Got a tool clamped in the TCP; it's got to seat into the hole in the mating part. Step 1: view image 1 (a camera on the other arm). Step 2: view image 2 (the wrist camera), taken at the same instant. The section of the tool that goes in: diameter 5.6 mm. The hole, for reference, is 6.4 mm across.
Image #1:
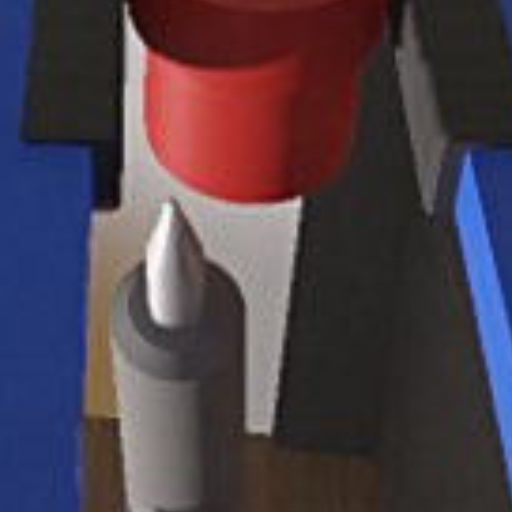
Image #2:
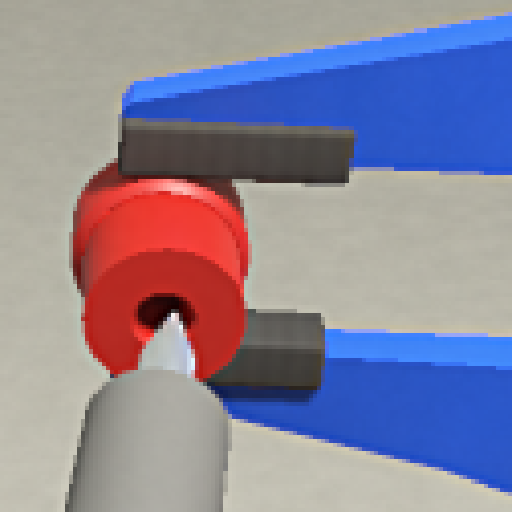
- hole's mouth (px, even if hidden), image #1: (248, 122)
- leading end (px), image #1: (172, 202)
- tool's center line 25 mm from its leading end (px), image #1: (179, 343)
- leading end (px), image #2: (174, 316)
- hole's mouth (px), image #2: (164, 320)
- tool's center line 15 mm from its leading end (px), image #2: (161, 400)
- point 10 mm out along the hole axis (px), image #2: (167, 368)
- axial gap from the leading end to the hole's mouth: 10 mm
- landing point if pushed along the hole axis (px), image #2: (170, 270)
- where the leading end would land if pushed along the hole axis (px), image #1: (174, 124)
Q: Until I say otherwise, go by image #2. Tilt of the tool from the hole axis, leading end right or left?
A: right
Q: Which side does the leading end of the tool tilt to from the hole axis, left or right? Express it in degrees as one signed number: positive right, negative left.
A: 7
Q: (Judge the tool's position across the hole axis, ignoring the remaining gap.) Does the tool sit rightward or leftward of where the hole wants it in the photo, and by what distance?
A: Rightward, 1 mm
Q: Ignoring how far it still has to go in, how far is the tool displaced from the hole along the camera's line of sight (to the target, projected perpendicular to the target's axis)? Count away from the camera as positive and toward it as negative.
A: -6 mm
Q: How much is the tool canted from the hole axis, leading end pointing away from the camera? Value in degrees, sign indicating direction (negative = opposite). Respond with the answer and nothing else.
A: -2
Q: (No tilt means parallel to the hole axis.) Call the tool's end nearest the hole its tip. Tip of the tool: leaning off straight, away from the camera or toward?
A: Toward
